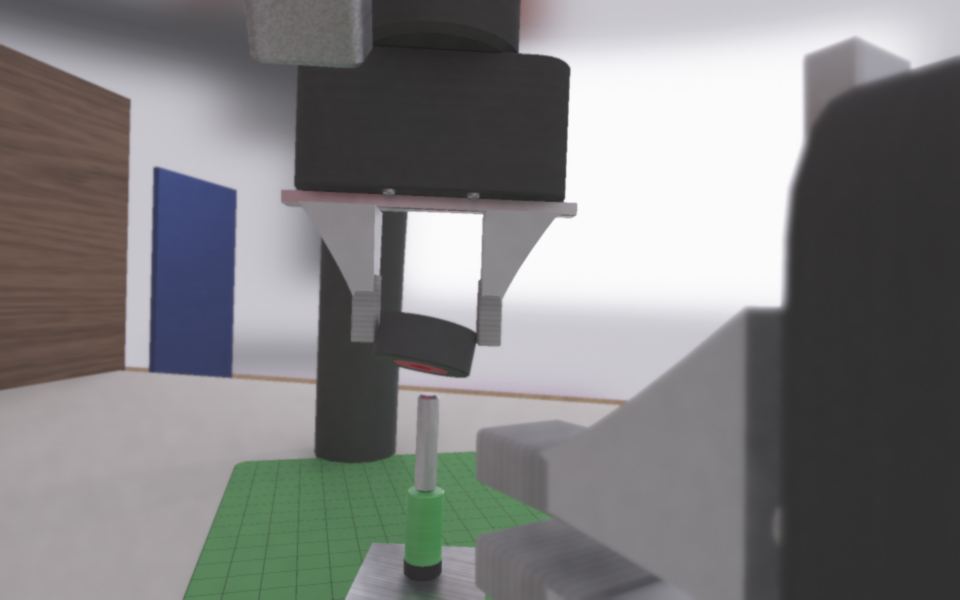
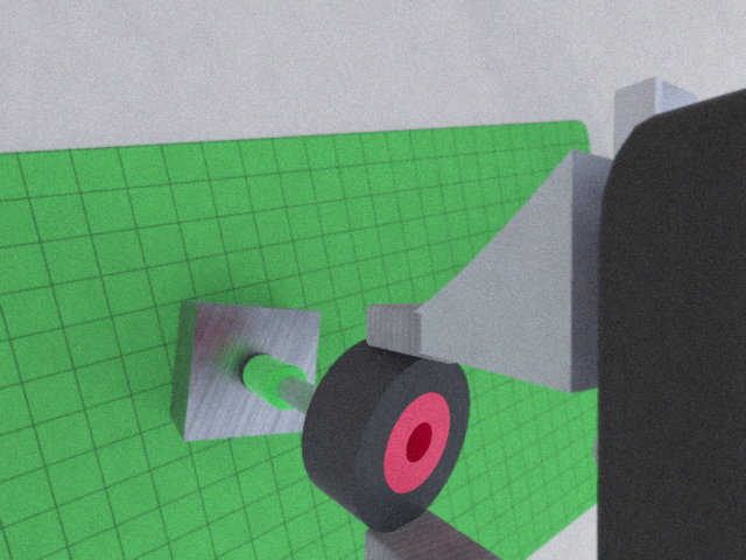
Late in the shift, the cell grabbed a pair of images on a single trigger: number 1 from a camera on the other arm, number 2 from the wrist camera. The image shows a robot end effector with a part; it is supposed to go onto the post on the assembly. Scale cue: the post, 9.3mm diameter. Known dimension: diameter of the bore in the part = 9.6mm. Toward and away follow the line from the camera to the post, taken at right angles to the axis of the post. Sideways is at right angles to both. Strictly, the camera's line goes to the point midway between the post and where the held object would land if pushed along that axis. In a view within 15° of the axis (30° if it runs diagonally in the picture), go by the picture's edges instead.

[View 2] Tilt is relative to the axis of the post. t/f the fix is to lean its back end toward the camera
true

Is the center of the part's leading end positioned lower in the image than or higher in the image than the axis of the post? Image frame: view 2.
Higher

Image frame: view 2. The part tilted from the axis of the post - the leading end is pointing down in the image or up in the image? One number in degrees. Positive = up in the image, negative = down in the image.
1

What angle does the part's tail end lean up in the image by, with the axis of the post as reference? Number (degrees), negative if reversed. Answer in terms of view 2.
-1
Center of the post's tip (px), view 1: (428, 394)
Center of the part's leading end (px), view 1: (420, 367)
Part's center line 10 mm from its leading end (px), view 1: (425, 344)
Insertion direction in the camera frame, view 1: [-0.04, 1.00, 0.03]
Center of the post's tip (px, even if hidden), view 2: (341, 417)
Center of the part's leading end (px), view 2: (365, 413)
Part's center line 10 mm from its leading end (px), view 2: (393, 428)
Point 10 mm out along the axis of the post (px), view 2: (359, 427)
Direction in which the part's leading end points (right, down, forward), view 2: [-0.70, -0.18, 0.69]
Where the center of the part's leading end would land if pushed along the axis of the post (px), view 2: (344, 403)
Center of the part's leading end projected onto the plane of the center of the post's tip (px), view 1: (419, 393)

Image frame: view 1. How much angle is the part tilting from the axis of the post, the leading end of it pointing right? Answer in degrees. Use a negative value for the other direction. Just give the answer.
-10

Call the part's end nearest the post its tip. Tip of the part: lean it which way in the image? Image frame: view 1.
Right
